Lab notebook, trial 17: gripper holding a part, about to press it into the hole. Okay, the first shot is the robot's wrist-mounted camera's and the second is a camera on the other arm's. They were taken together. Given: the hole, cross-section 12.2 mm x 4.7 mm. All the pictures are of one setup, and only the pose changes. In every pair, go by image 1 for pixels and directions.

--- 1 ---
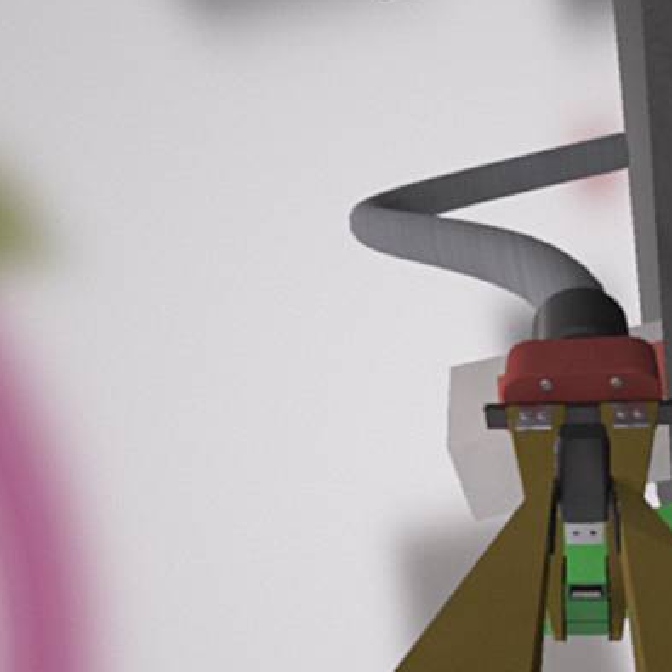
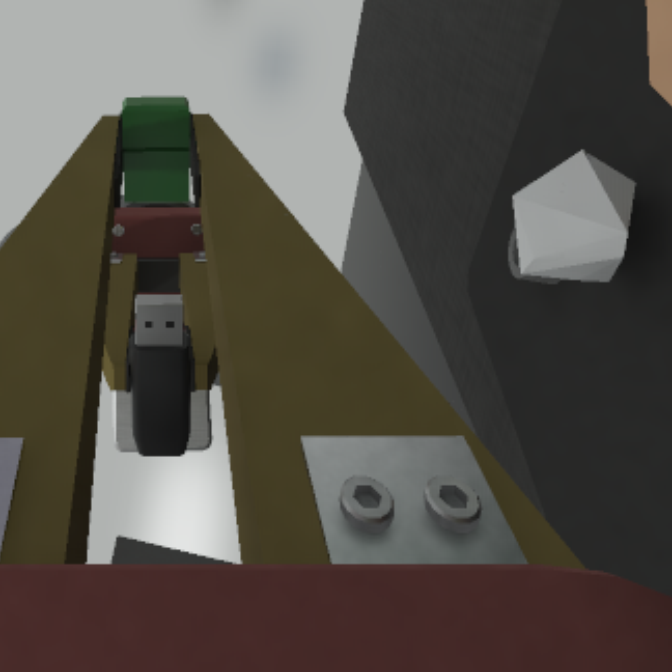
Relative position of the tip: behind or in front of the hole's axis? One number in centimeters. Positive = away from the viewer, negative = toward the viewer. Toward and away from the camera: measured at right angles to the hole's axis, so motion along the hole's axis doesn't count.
0.0

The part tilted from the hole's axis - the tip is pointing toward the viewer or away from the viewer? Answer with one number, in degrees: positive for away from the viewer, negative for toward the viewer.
0

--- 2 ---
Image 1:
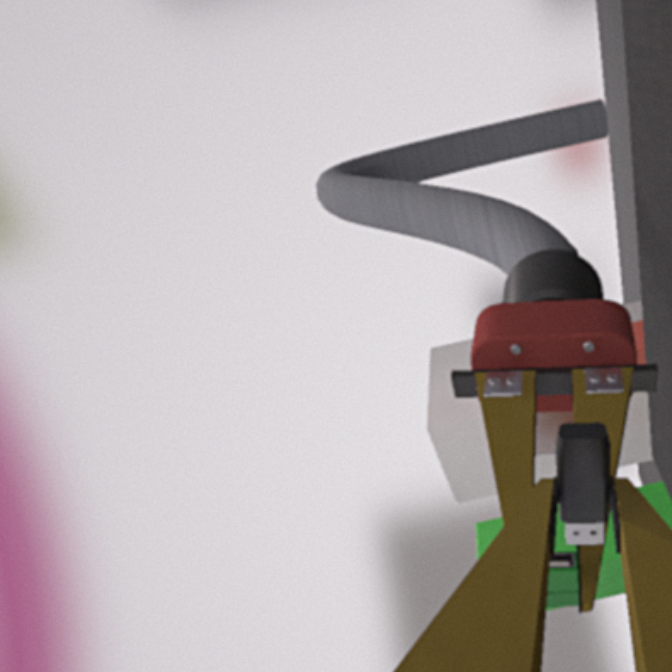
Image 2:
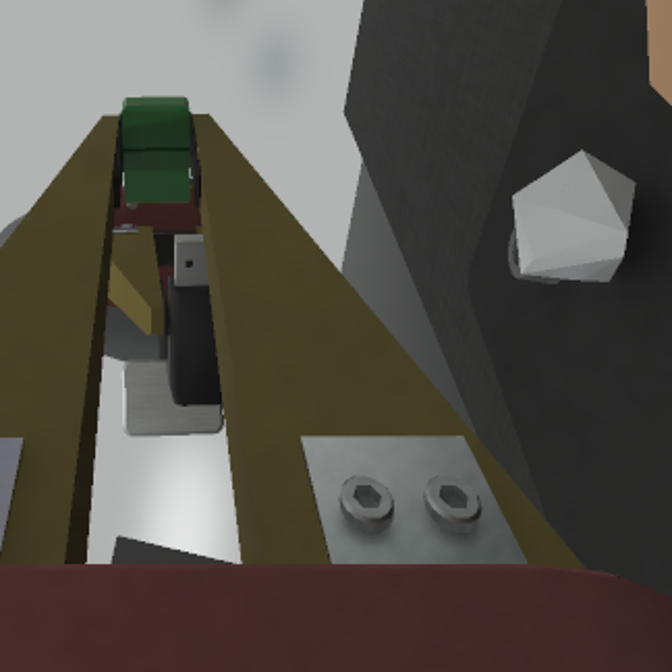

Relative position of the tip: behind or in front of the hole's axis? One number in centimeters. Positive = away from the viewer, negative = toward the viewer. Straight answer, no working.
-0.1

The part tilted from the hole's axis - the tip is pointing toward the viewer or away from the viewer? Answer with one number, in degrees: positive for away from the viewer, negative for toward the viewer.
-2

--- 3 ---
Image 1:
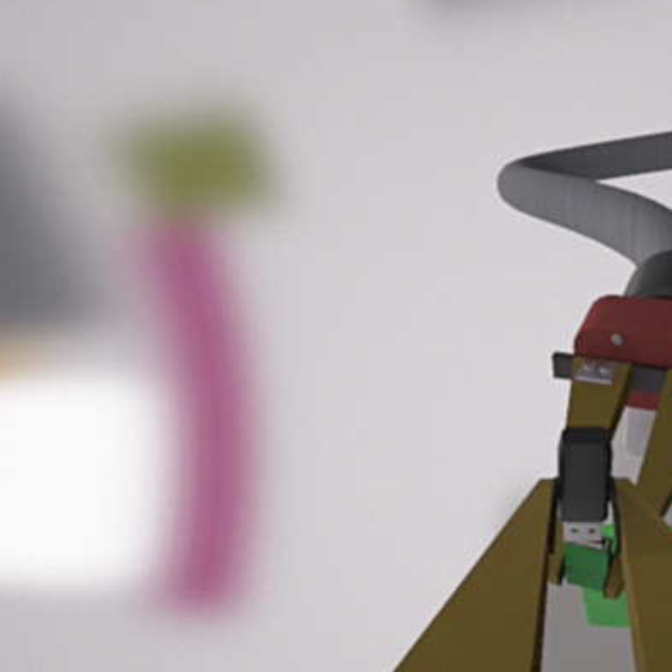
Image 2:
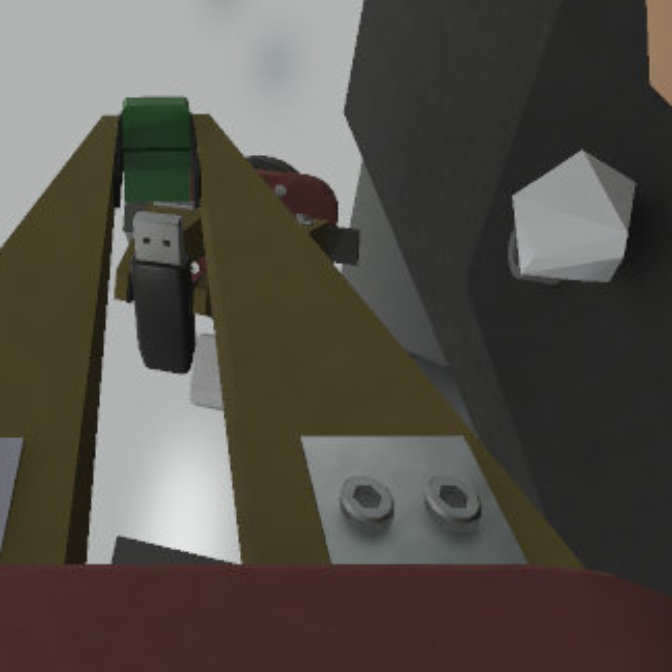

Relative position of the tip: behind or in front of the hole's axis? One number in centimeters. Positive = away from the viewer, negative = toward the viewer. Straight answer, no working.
-0.6

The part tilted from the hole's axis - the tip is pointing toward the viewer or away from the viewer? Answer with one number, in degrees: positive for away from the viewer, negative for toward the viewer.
+4

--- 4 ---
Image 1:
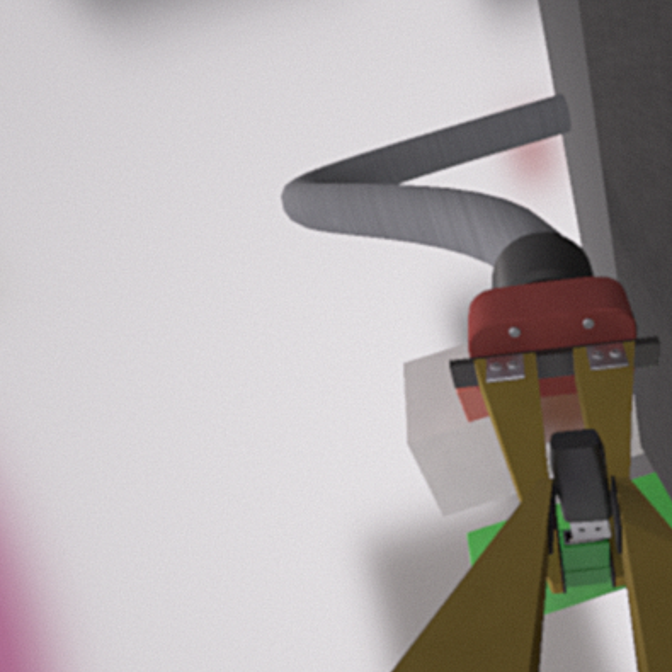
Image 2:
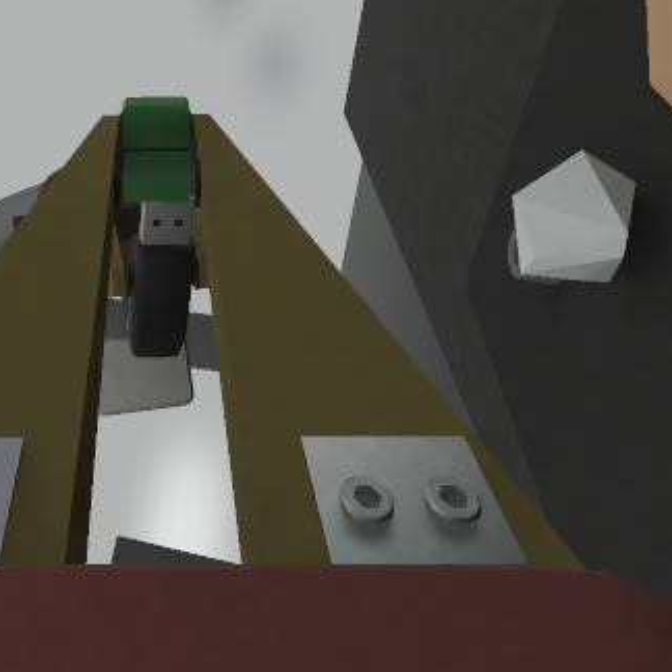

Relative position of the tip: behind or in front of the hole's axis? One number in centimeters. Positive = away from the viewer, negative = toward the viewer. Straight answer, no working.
0.0

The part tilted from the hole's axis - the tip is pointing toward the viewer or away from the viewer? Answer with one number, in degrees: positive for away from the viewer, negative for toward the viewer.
+5

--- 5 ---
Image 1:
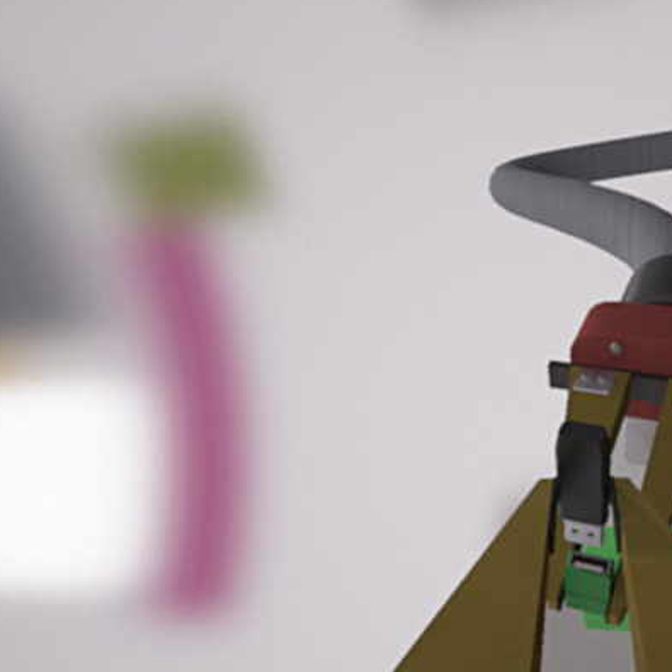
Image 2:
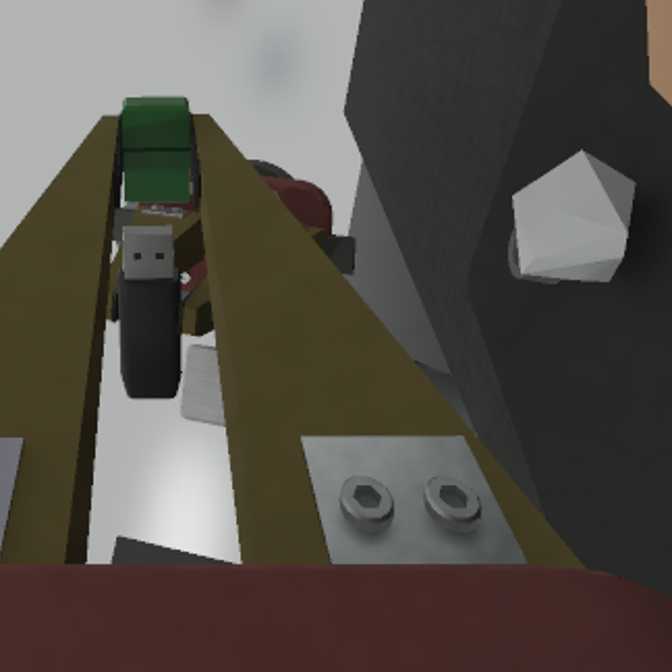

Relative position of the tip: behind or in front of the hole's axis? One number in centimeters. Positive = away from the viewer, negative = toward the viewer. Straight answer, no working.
+0.4

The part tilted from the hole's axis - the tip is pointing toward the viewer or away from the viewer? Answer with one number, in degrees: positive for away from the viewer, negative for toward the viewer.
0

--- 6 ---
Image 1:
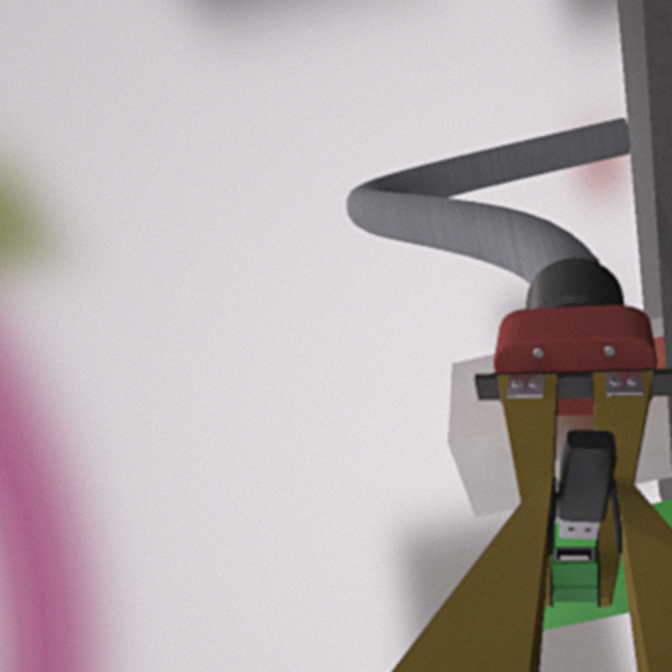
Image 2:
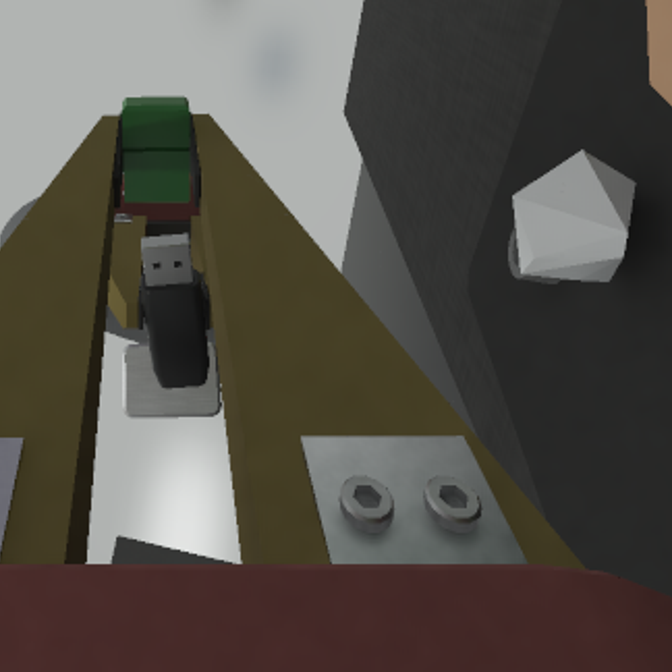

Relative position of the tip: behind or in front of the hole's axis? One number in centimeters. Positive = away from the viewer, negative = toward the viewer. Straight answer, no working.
-0.2

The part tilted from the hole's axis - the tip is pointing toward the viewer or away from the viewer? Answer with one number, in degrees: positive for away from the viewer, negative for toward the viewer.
+7
